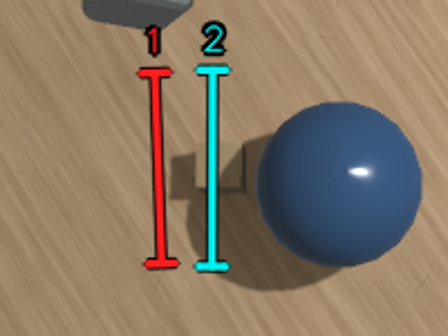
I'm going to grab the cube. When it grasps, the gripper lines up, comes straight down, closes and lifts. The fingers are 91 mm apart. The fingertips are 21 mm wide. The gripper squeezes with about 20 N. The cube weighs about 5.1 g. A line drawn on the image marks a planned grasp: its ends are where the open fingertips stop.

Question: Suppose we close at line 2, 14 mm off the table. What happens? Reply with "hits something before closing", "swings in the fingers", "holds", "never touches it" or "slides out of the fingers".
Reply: holds
